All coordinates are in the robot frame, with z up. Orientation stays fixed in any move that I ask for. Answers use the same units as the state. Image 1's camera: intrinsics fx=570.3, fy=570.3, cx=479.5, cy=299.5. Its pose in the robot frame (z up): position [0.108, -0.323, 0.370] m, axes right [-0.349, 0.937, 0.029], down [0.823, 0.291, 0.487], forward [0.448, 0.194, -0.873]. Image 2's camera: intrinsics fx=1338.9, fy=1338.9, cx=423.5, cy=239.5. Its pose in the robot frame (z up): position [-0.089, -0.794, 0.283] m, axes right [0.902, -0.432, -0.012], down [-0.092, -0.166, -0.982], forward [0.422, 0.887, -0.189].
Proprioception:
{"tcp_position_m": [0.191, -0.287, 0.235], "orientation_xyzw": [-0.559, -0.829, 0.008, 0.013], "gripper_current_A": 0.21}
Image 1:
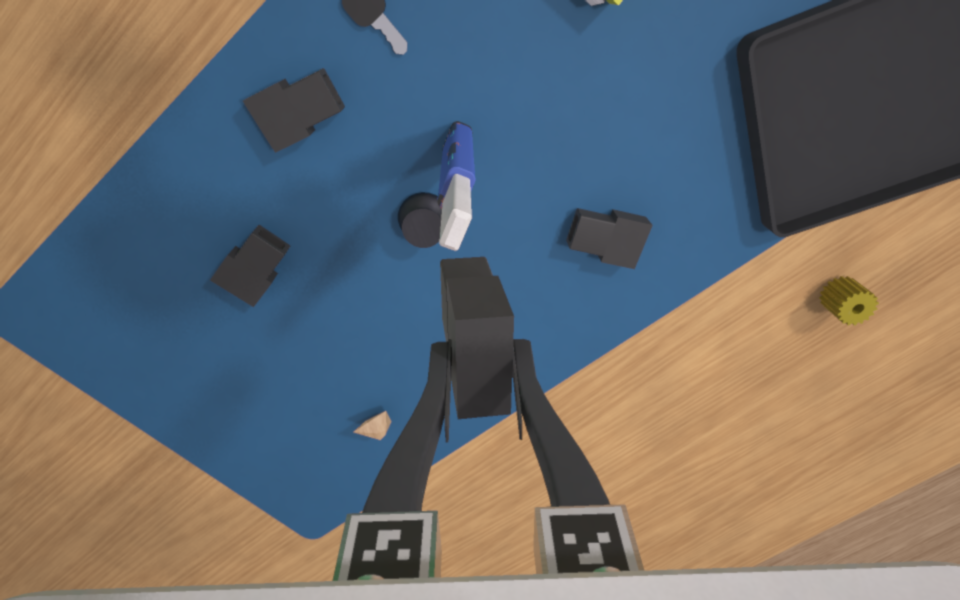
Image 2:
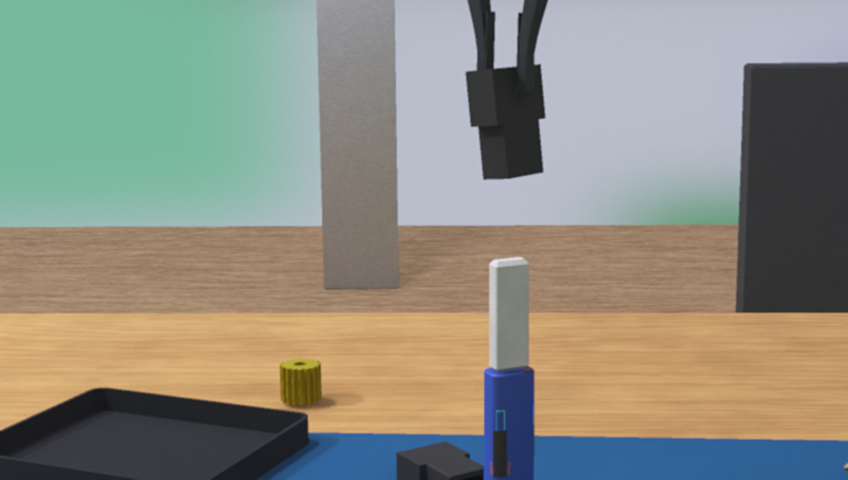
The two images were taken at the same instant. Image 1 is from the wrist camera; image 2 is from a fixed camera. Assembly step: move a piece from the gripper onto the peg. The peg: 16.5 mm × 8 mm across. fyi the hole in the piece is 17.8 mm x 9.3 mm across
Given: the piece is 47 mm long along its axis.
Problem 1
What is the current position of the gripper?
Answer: [0.191, -0.287, 0.235]
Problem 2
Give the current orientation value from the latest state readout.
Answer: [-0.559, -0.829, 0.008, 0.013]
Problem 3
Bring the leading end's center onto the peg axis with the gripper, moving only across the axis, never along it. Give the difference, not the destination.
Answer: [-0.005, -0.005, 0.000]
